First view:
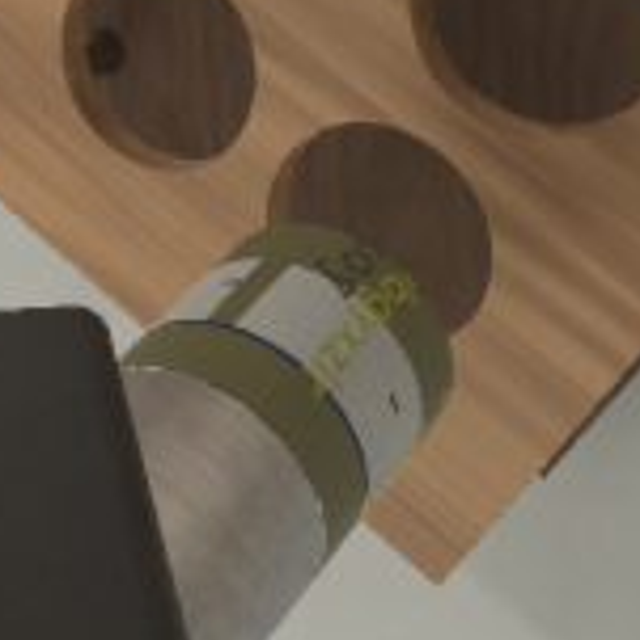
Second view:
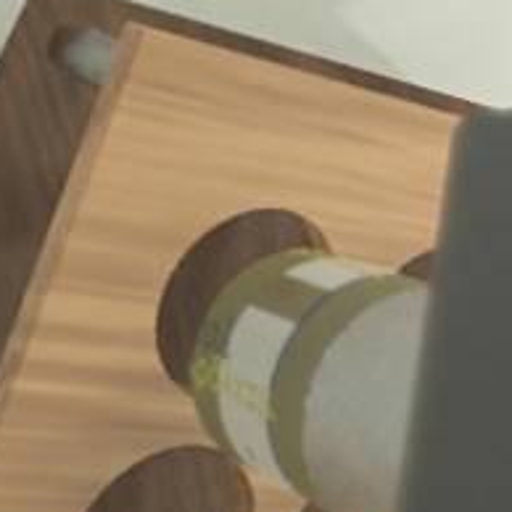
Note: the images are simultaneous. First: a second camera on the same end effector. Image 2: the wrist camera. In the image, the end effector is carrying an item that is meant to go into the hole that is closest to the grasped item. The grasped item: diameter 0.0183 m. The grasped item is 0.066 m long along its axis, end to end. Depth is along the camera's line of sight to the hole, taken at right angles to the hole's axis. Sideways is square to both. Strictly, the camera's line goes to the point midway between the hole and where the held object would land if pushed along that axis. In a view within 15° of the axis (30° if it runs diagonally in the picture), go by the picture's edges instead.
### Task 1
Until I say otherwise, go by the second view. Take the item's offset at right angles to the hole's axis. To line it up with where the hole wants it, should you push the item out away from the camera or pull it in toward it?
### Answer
Push out
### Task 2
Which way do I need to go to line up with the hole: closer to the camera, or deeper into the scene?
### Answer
Deeper into the scene.
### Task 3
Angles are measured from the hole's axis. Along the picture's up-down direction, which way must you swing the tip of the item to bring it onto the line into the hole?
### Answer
Upward
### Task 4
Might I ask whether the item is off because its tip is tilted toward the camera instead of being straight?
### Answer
No
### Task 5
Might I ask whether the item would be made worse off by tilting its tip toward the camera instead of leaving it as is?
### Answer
No
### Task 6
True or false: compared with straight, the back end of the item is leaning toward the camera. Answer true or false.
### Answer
true
